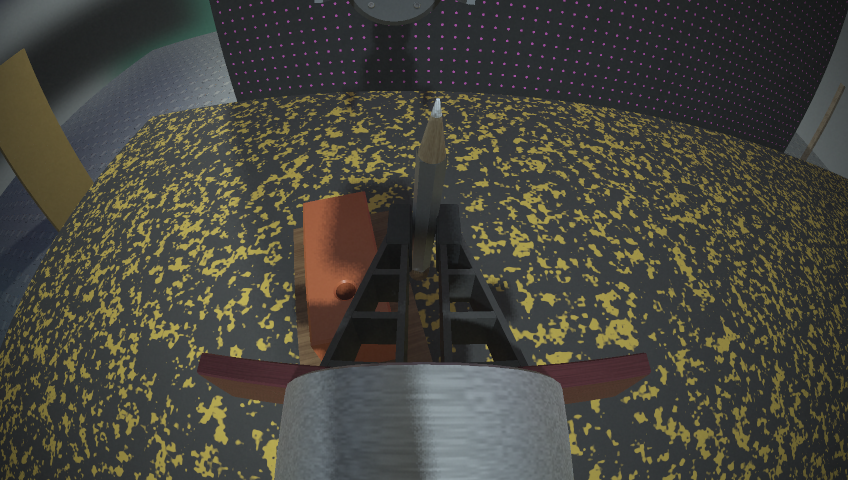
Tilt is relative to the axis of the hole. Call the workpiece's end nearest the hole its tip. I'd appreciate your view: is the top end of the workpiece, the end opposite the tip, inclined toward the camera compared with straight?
Yes
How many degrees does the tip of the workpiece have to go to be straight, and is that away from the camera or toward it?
10.2°, toward the camera
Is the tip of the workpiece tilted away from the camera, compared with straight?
Yes
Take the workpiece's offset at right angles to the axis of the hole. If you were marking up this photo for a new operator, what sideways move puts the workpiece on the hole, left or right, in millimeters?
Left, 31.2 mm
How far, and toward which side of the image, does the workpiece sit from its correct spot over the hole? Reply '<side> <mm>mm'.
right 31.2mm
